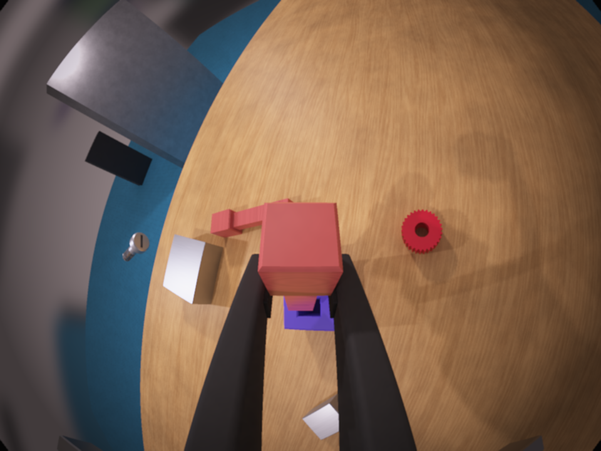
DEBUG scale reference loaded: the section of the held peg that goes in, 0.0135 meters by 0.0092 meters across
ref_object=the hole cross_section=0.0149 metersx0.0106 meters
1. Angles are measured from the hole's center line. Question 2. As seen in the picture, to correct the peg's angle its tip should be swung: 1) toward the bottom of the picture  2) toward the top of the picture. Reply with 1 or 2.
2

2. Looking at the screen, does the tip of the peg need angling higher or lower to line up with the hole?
Higher

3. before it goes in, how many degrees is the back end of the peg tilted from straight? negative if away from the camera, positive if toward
+28°

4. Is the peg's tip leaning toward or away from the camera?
It's leaning away from the camera.

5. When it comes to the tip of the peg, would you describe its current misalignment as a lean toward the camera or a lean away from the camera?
Away

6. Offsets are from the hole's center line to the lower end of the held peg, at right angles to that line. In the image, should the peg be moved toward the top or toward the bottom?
Bottom
